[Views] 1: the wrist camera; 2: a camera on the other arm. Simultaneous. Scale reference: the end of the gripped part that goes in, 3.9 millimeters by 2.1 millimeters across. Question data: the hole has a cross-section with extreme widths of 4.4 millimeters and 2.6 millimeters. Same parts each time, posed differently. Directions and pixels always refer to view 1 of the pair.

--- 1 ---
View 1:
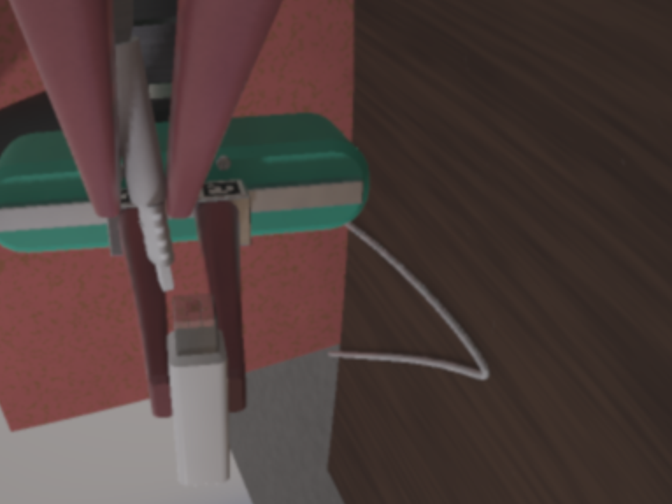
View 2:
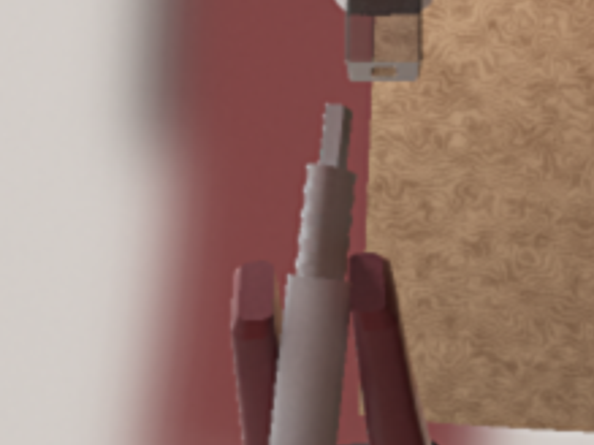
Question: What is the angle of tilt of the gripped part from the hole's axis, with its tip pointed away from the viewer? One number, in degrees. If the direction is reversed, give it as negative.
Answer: +2
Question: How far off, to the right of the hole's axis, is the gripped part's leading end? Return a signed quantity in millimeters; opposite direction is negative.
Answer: -4.7
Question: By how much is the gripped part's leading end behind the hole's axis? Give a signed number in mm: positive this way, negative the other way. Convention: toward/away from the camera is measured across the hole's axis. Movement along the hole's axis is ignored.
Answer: +1.1
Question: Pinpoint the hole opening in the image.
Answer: [193, 305]

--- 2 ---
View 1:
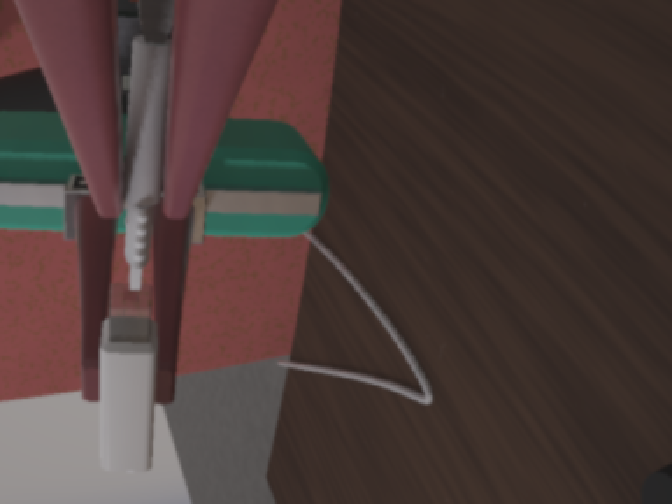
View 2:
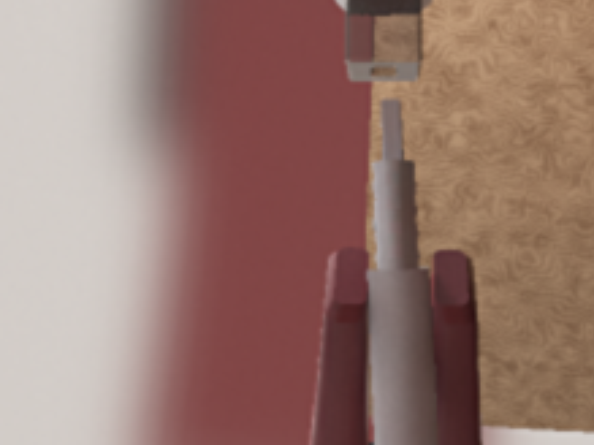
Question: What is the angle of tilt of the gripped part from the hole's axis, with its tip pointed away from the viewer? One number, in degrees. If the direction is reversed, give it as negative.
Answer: +4
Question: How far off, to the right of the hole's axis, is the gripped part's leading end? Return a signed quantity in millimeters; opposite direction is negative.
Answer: +0.7
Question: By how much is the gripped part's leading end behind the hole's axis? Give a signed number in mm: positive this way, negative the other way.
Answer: -1.4
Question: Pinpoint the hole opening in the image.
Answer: [130, 294]

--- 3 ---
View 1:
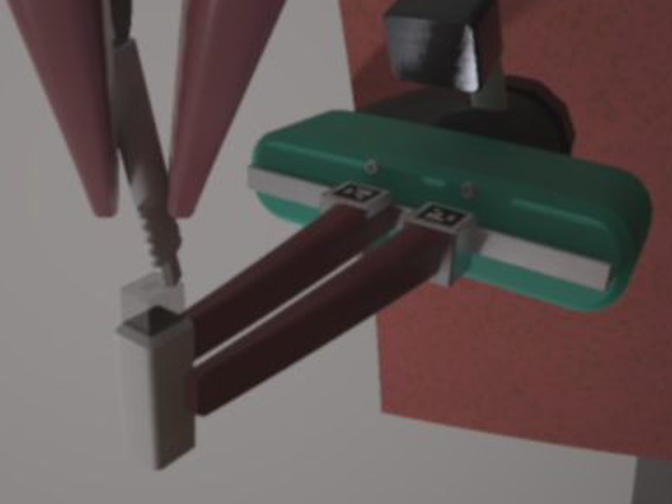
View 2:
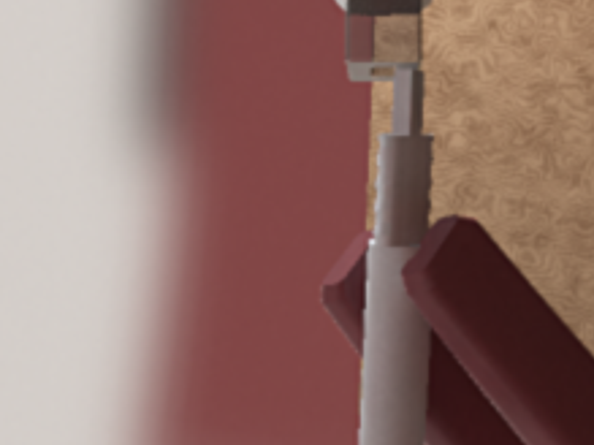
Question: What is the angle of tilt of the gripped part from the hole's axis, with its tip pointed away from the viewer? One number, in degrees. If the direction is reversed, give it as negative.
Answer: +6
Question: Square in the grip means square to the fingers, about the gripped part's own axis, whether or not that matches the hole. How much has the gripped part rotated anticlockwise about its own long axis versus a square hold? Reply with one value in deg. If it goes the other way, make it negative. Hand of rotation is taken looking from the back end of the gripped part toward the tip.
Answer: -24
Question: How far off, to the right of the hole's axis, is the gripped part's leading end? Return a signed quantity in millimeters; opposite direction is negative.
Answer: +4.1
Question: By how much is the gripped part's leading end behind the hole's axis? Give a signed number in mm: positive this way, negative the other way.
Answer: +0.2
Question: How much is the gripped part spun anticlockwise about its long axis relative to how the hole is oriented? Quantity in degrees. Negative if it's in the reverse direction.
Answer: +22
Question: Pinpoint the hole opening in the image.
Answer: [152, 285]

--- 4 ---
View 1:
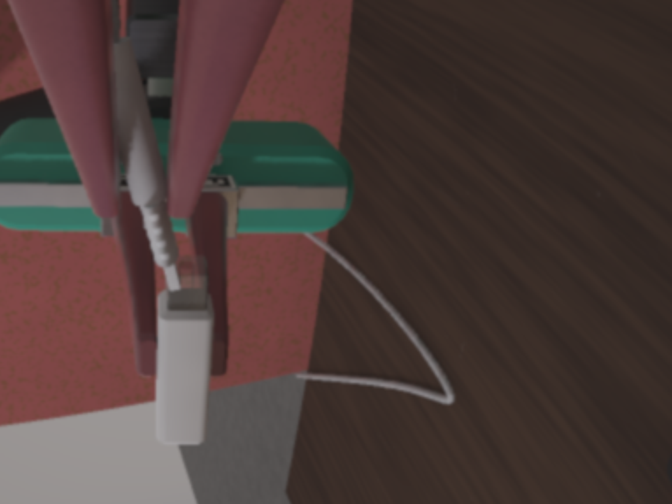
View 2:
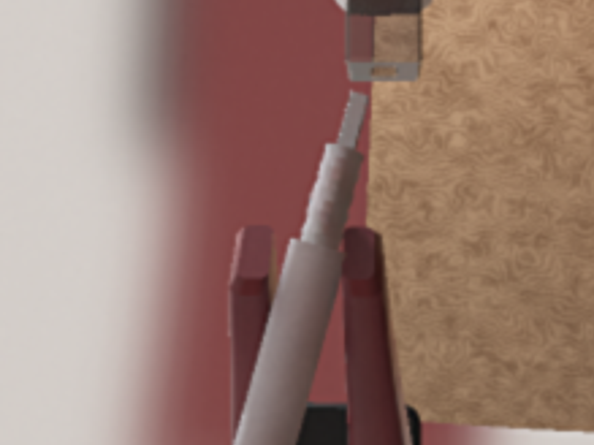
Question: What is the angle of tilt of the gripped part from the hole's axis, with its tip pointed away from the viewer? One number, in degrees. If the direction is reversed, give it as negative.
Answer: +3
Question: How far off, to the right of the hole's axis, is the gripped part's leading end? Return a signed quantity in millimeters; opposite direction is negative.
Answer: -2.2
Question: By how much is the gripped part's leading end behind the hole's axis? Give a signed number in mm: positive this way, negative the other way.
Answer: -10.5
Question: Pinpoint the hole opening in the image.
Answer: [187, 264]

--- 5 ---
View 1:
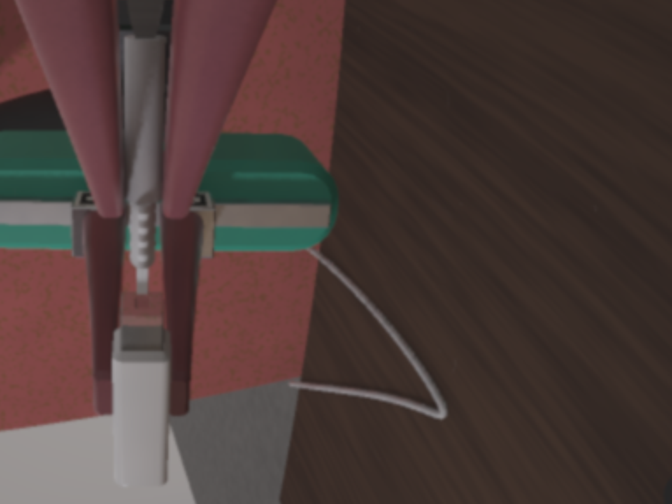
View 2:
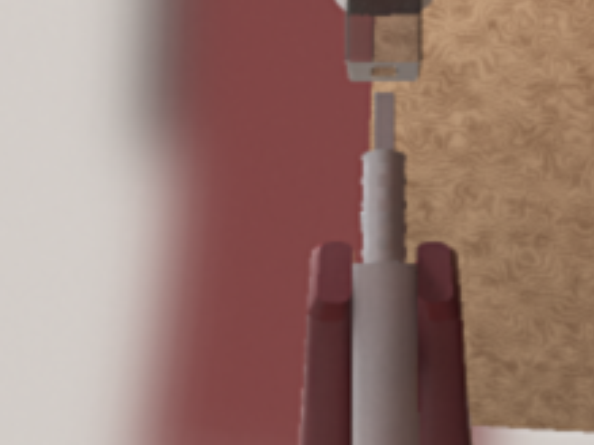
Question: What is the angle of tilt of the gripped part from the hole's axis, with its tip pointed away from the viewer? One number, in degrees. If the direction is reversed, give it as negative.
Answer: 0
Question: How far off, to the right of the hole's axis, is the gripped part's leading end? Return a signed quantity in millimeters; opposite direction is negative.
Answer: 0.0
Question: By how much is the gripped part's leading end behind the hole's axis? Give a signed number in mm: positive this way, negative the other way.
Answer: 0.0
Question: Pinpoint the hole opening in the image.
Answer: [142, 302]
